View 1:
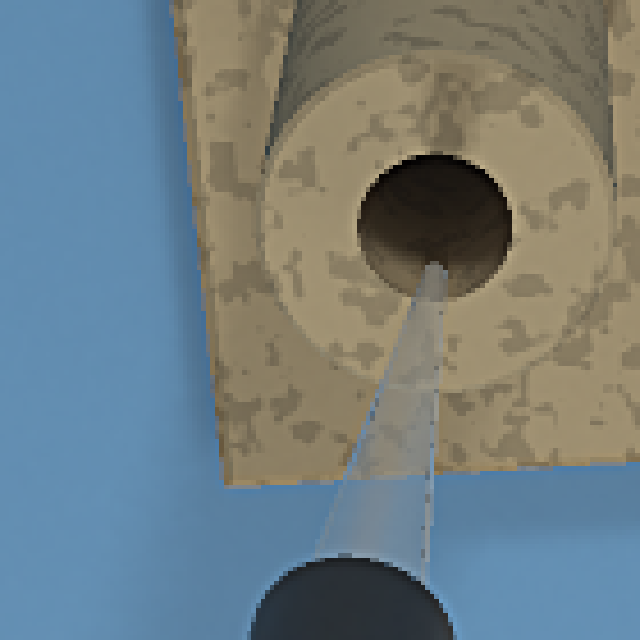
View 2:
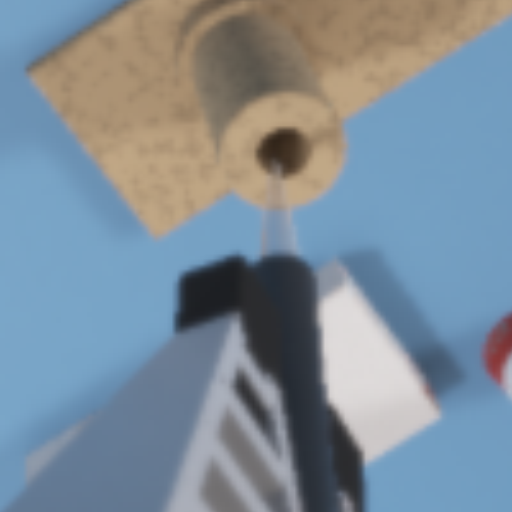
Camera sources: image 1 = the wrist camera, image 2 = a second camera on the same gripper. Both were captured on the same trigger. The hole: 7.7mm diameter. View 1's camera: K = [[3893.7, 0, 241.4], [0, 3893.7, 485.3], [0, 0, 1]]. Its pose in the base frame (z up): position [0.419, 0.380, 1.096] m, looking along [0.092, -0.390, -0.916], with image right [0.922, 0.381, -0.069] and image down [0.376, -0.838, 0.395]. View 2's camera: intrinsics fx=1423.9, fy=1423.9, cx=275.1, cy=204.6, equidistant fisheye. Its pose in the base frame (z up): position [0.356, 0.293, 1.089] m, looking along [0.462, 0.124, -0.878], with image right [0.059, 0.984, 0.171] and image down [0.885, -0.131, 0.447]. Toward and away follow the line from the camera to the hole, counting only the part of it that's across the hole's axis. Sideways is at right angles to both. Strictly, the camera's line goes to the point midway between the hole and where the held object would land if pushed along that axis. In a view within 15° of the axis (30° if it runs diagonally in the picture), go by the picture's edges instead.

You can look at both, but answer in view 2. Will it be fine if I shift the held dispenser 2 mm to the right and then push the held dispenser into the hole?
No. Tilt the held dispenser's tail end 8° to the right and 4° away from the viewer, pivoting on its tip. Then make that move, and slide it straight in.
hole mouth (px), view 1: x=435, y=228
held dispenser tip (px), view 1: x=435, y=272
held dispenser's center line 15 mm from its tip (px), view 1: x=401, y=424
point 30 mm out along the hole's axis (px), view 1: x=418, y=464
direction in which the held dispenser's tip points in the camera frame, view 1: [0.15, -0.51, 0.85]
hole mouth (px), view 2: x=284, y=153
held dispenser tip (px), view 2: x=275, y=164
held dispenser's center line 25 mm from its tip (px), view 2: x=279, y=250
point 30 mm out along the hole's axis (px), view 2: x=328, y=257
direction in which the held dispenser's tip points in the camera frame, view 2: [-0.02, -0.44, 0.90]
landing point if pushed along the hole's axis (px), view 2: x=273, y=159
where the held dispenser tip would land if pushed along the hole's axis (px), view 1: x=436, y=260

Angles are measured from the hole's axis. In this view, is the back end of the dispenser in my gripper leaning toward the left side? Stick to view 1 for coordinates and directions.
Yes
